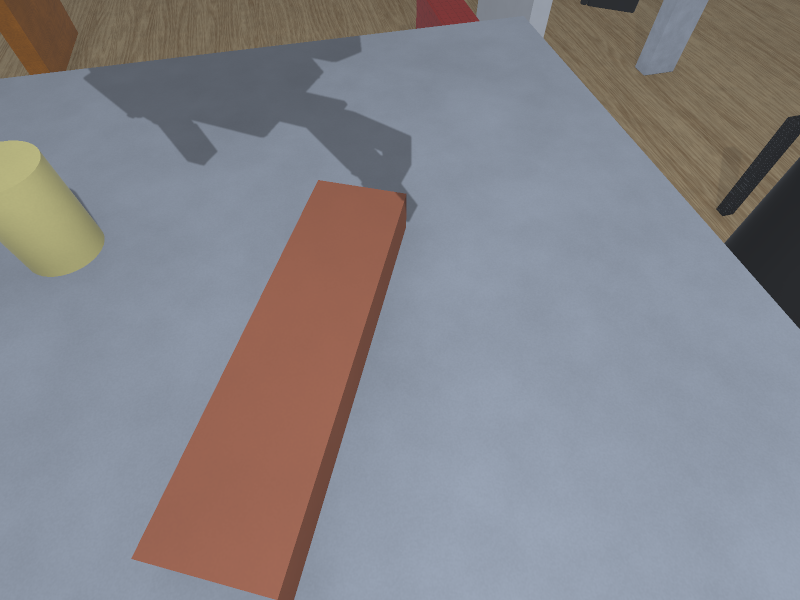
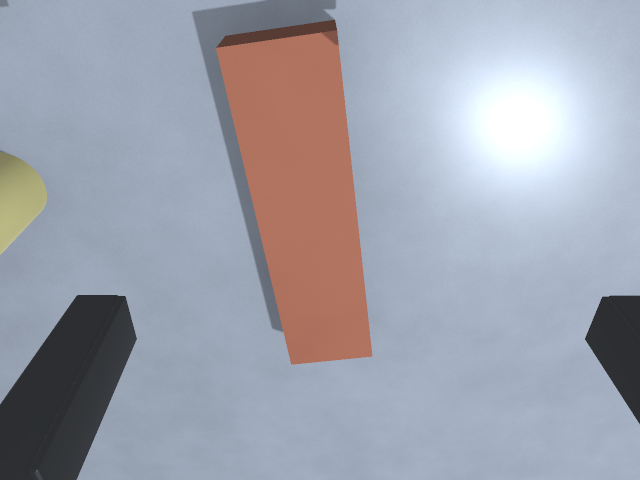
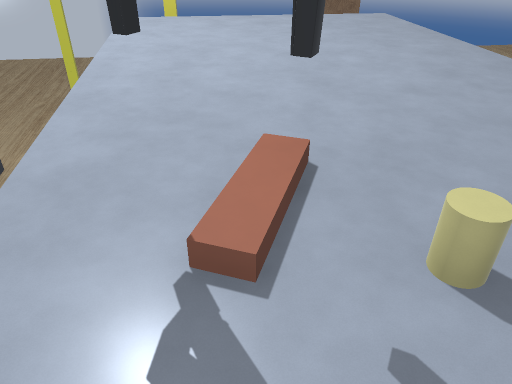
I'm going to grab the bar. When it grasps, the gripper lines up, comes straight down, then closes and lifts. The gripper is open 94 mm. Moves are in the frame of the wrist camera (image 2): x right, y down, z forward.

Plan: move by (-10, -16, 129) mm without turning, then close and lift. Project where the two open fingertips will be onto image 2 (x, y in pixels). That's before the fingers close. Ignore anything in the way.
(215, 239) and (417, 240)

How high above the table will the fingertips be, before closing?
3 mm

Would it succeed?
Yes

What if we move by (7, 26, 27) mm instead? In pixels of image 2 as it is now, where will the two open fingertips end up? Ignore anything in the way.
(200, 402) and (564, 401)

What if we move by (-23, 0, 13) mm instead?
(53, 308) and (460, 308)

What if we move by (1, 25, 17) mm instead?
(162, 412) and (555, 411)

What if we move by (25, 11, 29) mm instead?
(271, 342) and (628, 342)

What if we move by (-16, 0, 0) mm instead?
(54, 317) and (516, 317)
